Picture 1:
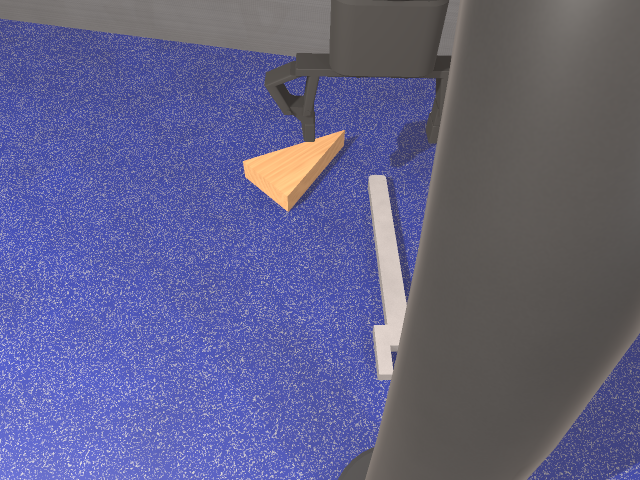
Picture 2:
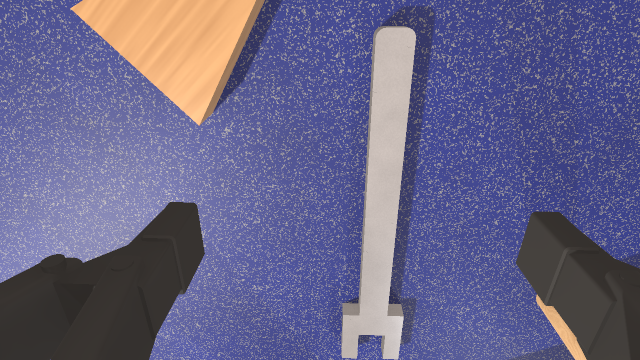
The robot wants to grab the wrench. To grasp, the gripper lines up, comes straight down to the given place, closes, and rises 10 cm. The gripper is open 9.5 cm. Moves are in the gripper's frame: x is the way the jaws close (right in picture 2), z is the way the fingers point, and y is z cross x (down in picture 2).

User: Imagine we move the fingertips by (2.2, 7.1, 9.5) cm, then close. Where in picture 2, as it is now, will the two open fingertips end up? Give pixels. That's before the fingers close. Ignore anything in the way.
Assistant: (302, 239) and (456, 244)

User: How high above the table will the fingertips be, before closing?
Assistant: 0.7 cm

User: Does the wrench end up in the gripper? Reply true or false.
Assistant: true

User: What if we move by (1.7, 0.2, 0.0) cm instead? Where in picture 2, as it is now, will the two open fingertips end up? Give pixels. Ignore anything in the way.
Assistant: (258, 235) and (579, 244)

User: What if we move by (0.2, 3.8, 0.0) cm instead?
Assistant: (221, 321) and (499, 330)

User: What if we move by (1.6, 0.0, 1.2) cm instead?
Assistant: (260, 210) and (554, 218)

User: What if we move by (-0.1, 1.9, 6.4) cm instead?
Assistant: (247, 187) and (446, 192)
